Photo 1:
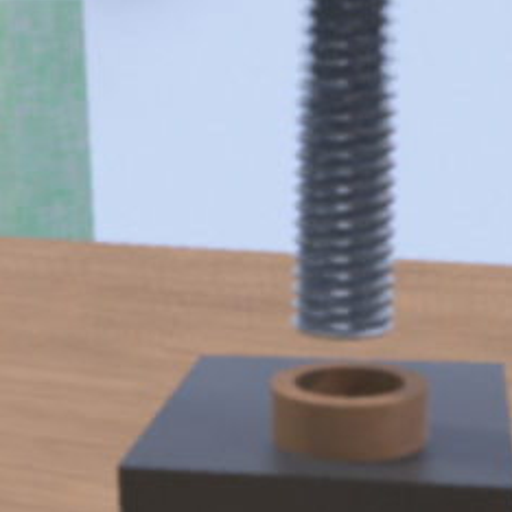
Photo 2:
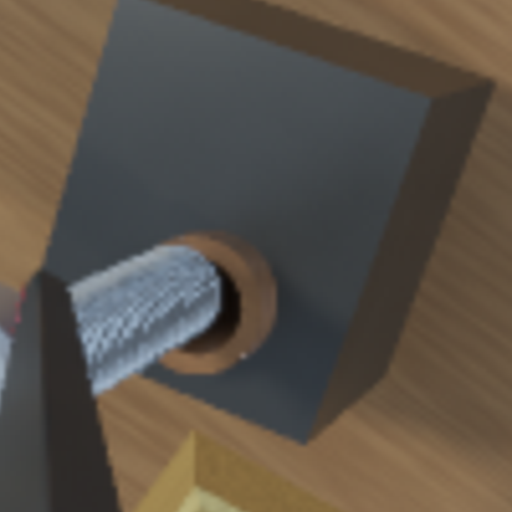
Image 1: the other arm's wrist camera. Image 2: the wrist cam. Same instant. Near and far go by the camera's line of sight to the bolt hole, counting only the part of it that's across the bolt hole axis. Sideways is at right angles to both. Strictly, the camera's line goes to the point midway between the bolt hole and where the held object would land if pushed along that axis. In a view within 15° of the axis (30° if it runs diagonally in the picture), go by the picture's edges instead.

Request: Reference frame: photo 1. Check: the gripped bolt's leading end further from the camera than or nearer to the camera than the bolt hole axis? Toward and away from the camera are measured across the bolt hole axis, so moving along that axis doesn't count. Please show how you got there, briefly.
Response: Photo 1: tip at (341,328), bolt hole at (348,381)
Photo 2: tip at (177,290), bolt hole at (194,306)
Let g be the gap along the axis, d the offset away from photo 1's camera, and s the offset to the right in photo 1
s ≈ -1.1 mm
In photo 1 it looks 8.3 mm out along the axis: 0.96 g + 0.28 d = 8.3
In photo 2 it looks -3.5 mm across the axis (down is positive): -0.75 d + 0.66 s = -3.5
Solving: g = 7.6 mm, d = 3.7 mm
So: Further
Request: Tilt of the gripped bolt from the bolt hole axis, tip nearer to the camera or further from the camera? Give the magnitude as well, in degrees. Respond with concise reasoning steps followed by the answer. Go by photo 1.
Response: If it were straight, the gripped bolt would be seen about 76° from end-on
It's seen about 75° from end-on
Its tail end leans 76 - 75 = 1° nearer to the camera, so its tip points further from the camera
So: Further, 1 degree
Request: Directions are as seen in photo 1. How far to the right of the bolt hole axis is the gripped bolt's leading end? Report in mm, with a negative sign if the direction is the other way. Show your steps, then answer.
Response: Tip at (341,328), bolt hole at (348,381)
Gap along the axis ≈ 7.5 mm
Pushed straight in, it lands at (341,375)
Its miss has a component of 7.0 px to the left
Scale that way ≈ 6.51 px/mm
Offset = 7.0 / 6.51 = 1.1 mm
So: -1.1
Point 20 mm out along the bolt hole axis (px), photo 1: (349,253)
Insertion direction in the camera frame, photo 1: [0.04, 0.97, 0.25]
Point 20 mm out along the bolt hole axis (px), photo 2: (151,327)
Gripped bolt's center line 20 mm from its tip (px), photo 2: (134,313)
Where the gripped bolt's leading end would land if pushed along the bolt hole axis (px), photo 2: (193,283)
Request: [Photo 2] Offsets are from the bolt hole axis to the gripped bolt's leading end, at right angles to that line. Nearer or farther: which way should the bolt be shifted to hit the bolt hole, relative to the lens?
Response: Farther
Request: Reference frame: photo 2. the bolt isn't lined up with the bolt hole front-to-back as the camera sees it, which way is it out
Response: forward, toward the camera
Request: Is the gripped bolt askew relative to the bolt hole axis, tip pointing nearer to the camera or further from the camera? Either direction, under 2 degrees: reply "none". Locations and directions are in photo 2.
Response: none
